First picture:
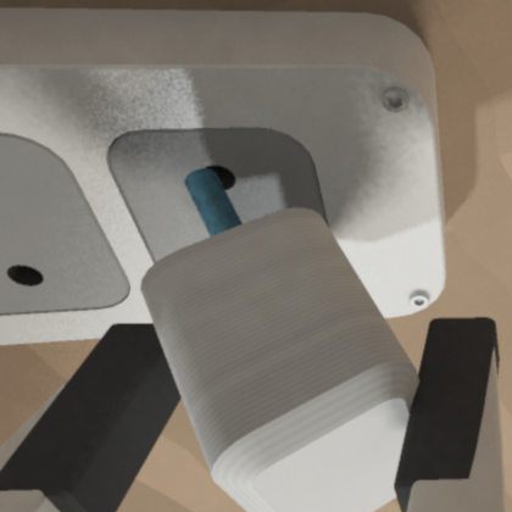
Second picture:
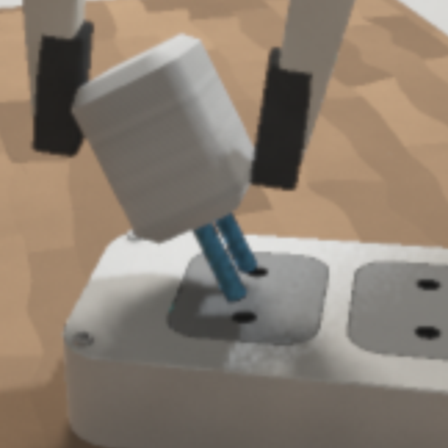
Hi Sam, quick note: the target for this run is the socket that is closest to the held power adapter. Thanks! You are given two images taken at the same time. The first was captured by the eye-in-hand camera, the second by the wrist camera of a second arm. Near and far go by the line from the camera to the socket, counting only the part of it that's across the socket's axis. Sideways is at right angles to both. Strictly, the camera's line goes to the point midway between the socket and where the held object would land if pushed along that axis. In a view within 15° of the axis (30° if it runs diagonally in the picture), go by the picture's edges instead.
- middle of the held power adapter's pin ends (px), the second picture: [244, 283]
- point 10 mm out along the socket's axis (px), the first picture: [219, 262]
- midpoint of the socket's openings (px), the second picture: [250, 293]
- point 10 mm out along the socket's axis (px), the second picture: [250, 250]
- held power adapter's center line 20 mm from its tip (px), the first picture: [267, 307]
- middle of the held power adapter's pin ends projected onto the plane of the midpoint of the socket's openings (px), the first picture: [229, 199]
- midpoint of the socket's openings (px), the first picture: [234, 223]

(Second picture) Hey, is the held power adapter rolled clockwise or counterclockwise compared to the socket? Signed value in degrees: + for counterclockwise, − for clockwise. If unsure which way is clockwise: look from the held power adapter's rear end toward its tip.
+4

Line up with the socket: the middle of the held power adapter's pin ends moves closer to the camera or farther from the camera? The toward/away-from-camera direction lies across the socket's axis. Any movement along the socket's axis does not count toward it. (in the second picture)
farther

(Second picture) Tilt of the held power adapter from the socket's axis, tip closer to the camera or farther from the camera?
closer

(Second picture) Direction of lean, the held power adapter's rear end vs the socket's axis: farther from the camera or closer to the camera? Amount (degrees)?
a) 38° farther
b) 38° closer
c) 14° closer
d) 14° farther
d
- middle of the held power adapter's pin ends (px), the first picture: [222, 218]
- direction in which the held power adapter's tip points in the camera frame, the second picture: [0.45, 0.89, 0.11]
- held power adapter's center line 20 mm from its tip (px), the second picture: [199, 195]
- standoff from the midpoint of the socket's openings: 5 mm
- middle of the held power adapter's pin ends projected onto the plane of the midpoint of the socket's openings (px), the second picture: [244, 305]
